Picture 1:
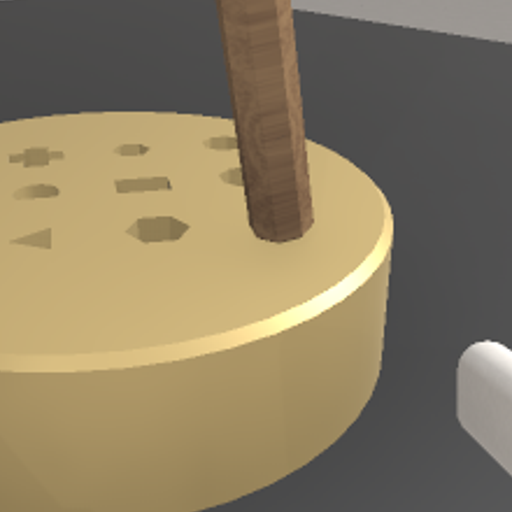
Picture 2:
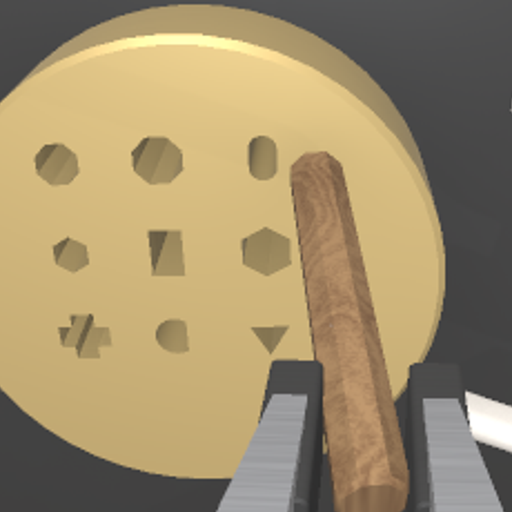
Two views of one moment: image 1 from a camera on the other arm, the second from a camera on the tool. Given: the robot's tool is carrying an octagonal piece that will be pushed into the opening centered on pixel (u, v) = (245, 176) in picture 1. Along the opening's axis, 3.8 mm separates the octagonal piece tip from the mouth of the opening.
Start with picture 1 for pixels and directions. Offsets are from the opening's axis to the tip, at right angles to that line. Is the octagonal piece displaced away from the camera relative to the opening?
No
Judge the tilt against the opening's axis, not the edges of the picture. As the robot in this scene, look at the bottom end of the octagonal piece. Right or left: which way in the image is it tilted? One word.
right
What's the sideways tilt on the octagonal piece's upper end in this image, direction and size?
Left, 8°
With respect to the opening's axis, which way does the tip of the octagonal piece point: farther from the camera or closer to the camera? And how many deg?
farther, 8 deg
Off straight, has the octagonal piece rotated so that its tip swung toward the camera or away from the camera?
Away from the camera
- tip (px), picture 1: (281, 227)
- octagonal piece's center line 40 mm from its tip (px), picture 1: (257, 35)
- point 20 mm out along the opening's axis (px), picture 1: (246, 96)
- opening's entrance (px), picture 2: (157, 160)
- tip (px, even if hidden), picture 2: (315, 171)
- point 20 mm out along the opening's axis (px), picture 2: (142, 195)
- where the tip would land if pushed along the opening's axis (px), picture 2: (315, 165)
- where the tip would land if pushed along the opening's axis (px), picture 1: (281, 245)
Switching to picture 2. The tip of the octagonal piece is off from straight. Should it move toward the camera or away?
away
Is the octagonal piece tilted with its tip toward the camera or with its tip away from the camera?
It's tilted 8° with its tip toward the camera.
